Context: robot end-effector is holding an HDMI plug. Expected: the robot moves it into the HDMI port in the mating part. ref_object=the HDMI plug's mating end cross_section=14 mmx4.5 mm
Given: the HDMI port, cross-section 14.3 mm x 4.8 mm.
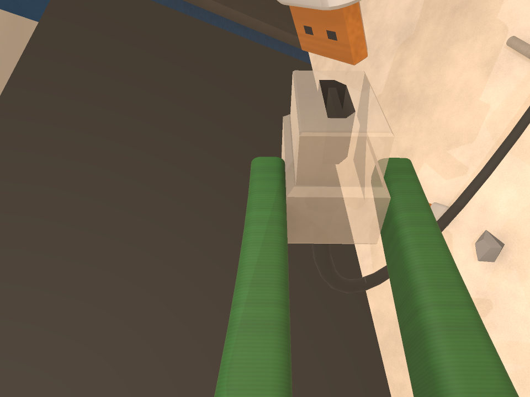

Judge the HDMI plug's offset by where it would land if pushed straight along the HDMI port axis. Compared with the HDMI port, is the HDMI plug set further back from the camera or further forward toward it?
Further back
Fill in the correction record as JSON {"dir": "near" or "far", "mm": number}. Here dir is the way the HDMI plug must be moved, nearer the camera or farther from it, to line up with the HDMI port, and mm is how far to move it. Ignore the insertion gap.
{"dir": "near", "mm": 2.0}
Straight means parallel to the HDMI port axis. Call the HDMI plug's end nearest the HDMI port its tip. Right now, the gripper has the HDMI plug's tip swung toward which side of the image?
Right
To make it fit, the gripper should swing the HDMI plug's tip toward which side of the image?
Left
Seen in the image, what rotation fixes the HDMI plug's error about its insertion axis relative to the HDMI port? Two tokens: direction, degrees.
clockwise 31
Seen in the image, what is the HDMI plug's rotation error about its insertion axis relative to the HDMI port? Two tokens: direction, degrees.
anticlockwise 31
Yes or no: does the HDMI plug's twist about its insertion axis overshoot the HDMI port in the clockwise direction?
No
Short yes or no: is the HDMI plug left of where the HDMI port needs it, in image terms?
Yes
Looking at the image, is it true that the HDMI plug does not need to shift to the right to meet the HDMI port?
No
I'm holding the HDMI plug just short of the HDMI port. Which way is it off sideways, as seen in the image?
Left.
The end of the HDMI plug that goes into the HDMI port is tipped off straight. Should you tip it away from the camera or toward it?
toward
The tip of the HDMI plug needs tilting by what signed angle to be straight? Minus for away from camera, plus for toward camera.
+5°
